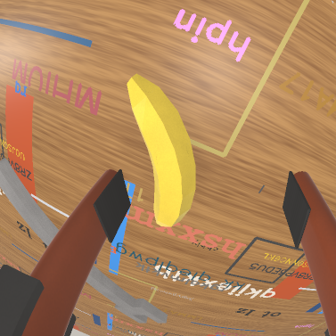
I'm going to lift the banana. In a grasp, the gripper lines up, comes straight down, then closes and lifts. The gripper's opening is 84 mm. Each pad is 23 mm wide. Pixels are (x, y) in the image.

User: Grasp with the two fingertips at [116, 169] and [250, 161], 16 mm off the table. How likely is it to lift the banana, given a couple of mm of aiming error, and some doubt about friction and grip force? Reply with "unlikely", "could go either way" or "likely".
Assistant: could go either way
